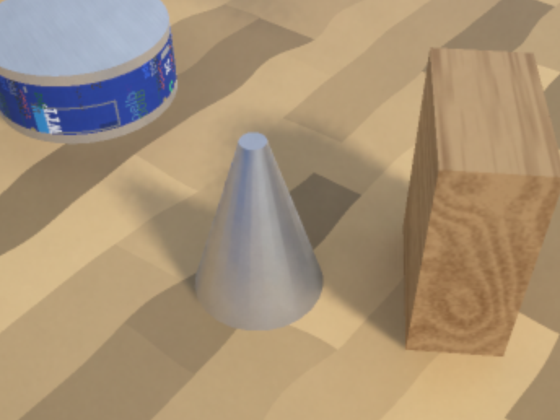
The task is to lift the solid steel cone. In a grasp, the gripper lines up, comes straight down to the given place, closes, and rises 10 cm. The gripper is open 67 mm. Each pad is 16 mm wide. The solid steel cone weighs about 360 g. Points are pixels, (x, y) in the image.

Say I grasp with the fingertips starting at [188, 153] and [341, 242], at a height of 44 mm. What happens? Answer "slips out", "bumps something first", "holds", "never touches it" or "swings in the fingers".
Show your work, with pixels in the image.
Way in: clear.
The fingers overlap it by 21 mm from their tips.
Width at the pads: 21 mm
Once gripped, the pads press on it about 15° from head-on.
Weight: about 360 g
Center of mass: [257, 243], 0 mm horizontally from the middle of where it's gripped
The pads can hold that.
Answer: holds
